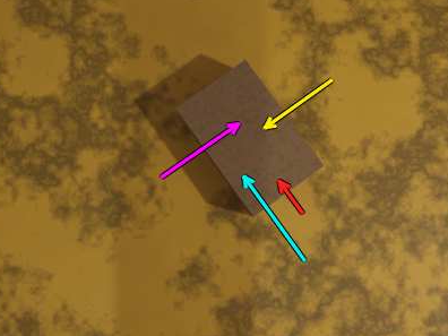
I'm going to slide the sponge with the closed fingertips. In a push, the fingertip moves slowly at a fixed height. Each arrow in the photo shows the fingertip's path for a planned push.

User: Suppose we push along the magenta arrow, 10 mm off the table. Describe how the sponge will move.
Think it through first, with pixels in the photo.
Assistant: The push goes from [162, 176] to [238, 124].
In the photo, it goes mostly right.
The center of mass is at [248, 140].
The push's line passes above the center of mass.
Pushing right, above the center of mass, turns it clockwise.
Answer: It slides, and turns clockwise by about 30° (seen from above).
